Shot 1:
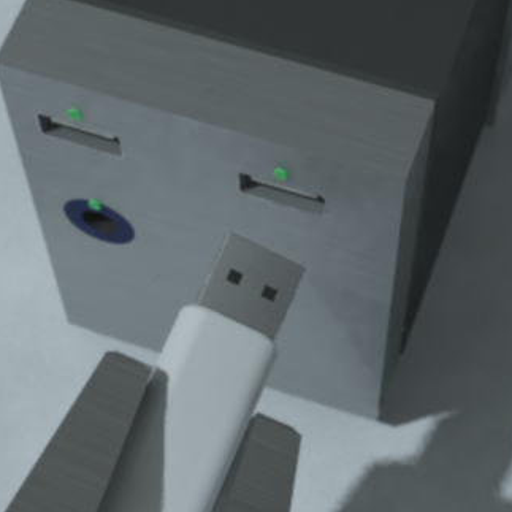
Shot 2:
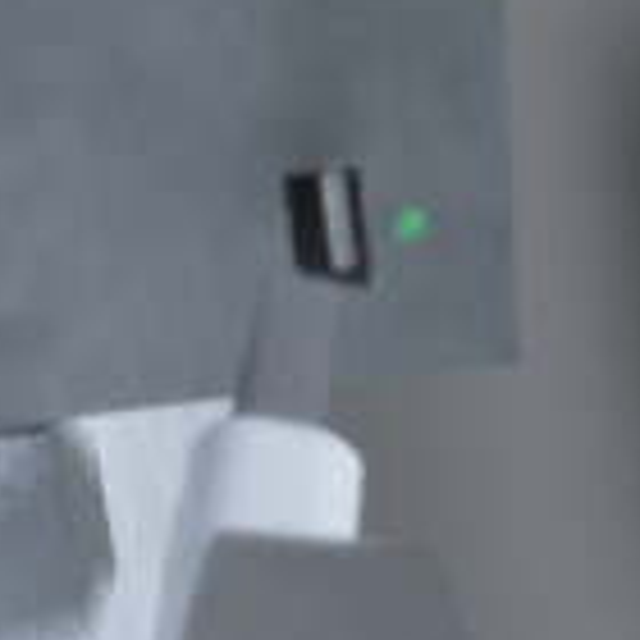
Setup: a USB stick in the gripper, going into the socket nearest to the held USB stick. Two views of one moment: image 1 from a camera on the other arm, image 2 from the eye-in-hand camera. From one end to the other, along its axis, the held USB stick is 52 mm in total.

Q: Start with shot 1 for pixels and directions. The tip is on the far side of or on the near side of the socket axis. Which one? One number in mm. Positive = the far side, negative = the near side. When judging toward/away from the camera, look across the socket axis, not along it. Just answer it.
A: +3.3
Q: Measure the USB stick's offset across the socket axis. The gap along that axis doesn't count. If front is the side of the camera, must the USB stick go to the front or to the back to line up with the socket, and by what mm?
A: To the front, 3.3 mm.
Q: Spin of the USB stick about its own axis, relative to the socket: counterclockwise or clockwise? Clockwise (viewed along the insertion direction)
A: Clockwise
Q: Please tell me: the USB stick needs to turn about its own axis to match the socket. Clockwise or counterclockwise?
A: Counterclockwise
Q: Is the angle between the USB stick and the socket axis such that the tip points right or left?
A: Right
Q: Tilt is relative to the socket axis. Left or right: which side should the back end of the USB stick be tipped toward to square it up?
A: Right
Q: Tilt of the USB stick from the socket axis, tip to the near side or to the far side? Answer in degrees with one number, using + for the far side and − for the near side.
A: -10.0
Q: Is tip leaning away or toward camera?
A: toward
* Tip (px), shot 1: (264, 253)
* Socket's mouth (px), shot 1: (281, 194)
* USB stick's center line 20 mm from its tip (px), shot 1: (208, 380)
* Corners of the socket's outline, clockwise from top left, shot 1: (238, 171), (325, 197), (324, 216), (239, 191)
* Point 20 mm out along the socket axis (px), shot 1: (232, 314)
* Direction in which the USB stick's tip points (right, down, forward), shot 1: [0.39, -0.89, 0.23]
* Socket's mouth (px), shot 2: (326, 232)
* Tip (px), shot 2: (285, 335)
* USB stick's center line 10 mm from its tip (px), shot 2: (268, 462)
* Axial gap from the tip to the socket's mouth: 7.9 mm
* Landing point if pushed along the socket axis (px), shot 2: (276, 241)
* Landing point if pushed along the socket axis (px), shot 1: (283, 207)
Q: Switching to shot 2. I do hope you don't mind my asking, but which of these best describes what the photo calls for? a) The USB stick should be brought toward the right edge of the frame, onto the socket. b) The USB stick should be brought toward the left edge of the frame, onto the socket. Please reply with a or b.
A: a
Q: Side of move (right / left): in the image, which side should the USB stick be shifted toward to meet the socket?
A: Right
